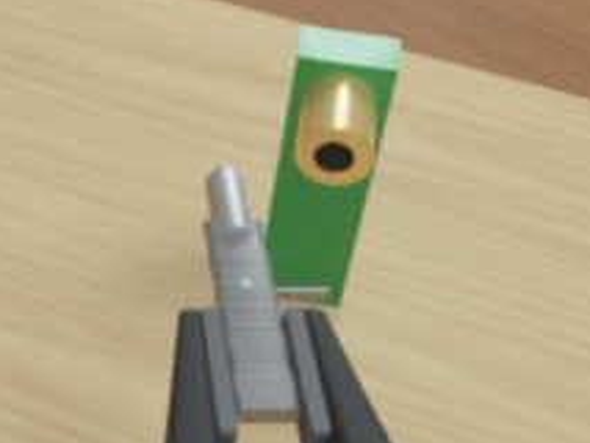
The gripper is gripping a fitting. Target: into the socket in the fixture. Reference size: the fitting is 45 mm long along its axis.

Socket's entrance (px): [334, 157]
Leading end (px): [222, 175]
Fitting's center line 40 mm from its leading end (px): [261, 385]
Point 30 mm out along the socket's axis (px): [321, 287]
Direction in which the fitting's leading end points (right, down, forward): [0.00, -0.65, 0.76]
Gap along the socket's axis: 14.8 mm
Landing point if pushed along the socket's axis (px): [234, 117]
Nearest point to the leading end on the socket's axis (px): [328, 217]
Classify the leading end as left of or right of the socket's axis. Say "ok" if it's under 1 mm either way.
Left
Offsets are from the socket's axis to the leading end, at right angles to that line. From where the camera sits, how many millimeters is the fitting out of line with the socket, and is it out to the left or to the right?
16.5 mm, to the left
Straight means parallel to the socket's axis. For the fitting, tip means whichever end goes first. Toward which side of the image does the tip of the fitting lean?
Left
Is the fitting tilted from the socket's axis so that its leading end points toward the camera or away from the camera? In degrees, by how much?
Toward, 1 degree
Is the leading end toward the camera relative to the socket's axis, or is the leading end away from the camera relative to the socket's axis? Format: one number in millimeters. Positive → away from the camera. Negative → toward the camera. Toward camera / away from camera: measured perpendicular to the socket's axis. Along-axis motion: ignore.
-5.3
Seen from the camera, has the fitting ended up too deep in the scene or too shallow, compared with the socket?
Too shallow
